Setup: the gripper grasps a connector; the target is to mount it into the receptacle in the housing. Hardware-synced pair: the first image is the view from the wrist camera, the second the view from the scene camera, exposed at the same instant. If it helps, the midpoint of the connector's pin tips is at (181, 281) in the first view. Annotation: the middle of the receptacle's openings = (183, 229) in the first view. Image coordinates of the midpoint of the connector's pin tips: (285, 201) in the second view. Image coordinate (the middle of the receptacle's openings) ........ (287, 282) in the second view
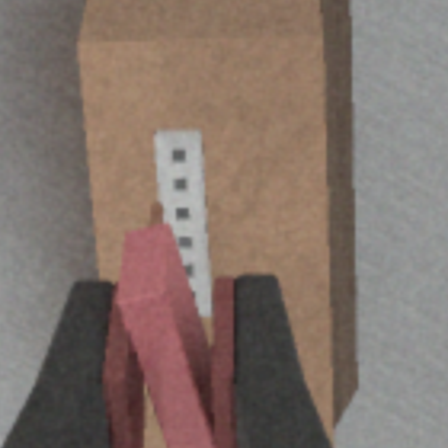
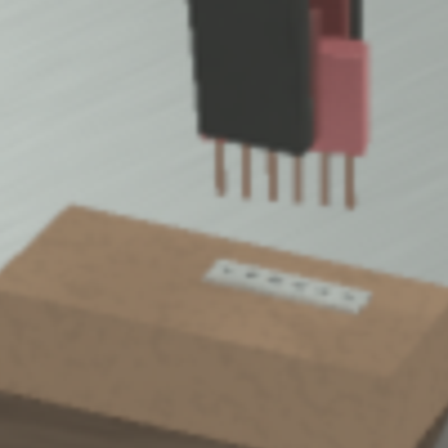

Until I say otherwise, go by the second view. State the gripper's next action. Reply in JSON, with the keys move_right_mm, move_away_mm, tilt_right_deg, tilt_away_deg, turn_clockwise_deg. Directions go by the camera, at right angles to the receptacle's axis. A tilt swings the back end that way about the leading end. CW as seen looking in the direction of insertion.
{"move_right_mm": 0.0, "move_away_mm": 0.1, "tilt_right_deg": 0, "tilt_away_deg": 0, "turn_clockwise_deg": 13}
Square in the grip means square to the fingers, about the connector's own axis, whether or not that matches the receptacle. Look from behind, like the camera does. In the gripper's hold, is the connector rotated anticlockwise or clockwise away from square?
It's rotated anticlockwise by 13 degrees.
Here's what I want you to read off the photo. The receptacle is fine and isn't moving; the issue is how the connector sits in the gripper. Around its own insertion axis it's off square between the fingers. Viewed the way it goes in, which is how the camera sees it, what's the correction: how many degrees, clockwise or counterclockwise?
13 degrees clockwise
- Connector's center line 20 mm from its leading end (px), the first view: (175, 377)
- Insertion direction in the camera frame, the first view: [-0.05, -0.48, 0.87]
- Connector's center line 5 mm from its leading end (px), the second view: (285, 168)
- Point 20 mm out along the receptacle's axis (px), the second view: (284, 152)
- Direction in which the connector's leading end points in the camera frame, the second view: [-0.10, 0.81, 0.58]
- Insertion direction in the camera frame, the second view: [-0.10, 0.81, 0.58]
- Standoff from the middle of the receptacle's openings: 12.7 mm
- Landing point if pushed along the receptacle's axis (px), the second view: (287, 282)
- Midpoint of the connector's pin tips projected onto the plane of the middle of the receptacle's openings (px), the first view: (184, 228)
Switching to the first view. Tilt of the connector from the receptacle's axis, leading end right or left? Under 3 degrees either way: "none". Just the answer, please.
none
